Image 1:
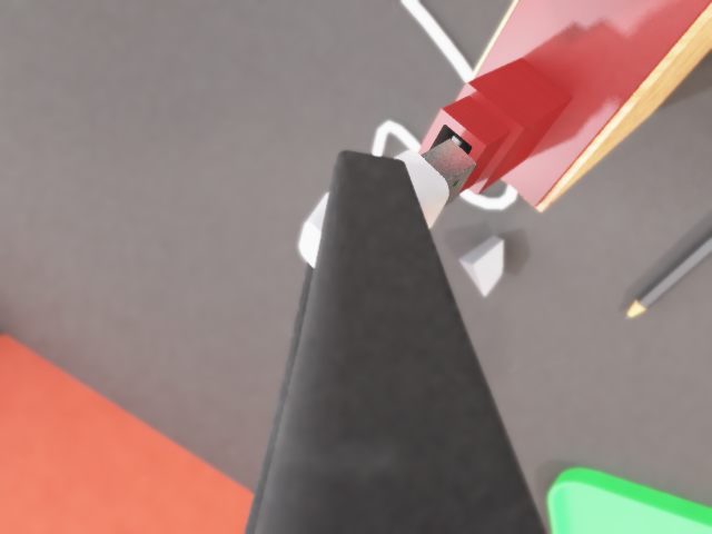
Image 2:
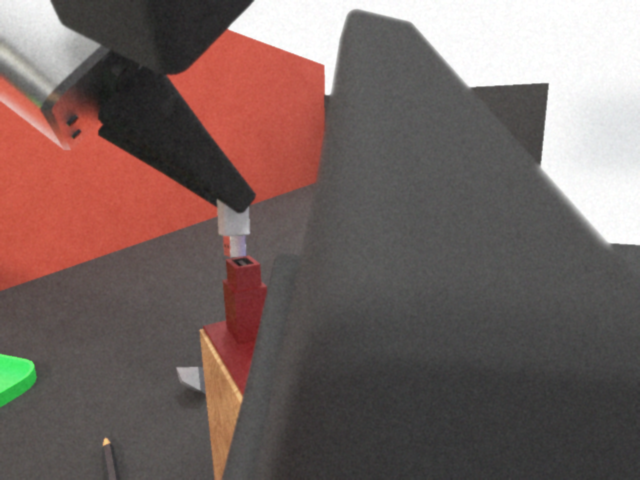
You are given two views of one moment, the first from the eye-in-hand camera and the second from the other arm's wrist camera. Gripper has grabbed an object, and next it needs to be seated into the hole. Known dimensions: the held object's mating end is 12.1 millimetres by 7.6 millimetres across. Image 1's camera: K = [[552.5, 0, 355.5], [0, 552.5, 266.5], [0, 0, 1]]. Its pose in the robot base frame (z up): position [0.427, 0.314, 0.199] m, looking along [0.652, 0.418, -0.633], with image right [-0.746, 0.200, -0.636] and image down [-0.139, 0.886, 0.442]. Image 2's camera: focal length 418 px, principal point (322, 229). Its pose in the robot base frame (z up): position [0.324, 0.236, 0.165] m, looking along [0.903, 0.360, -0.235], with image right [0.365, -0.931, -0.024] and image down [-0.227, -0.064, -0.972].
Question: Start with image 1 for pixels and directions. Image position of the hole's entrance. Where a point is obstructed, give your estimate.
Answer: (445, 157)

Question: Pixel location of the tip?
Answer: (452, 170)

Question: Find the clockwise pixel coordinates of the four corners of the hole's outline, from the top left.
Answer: (444, 123), (473, 147), (445, 189), (419, 166)

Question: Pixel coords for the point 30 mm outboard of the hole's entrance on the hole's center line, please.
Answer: (356, 209)

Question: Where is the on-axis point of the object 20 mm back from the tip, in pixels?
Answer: (384, 210)

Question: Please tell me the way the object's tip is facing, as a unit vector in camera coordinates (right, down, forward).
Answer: [0.73, -0.47, 0.50]

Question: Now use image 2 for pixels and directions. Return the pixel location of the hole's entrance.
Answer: (242, 261)

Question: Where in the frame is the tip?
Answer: (234, 255)

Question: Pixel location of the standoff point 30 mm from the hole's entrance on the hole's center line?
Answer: (238, 202)

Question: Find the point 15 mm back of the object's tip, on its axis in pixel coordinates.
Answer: (233, 225)

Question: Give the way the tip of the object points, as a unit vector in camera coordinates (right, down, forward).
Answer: [0.03, 1.00, 0.07]

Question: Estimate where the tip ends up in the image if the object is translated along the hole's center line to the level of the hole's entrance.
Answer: (235, 264)

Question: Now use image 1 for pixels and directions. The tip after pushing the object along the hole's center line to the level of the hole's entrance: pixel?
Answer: (463, 163)

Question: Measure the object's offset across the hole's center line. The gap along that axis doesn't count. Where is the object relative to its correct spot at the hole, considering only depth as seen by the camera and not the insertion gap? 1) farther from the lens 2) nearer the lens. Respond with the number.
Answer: 2

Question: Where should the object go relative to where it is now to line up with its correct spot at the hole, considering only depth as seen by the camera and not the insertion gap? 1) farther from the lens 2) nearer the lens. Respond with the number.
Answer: 1

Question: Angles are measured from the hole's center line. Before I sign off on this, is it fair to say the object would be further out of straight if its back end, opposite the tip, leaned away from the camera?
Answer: Yes

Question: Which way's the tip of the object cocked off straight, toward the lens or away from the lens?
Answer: Toward

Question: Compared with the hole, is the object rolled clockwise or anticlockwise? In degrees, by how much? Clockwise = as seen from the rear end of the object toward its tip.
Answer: 0.0°

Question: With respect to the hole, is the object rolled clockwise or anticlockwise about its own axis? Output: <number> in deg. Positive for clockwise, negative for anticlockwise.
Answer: 0.0
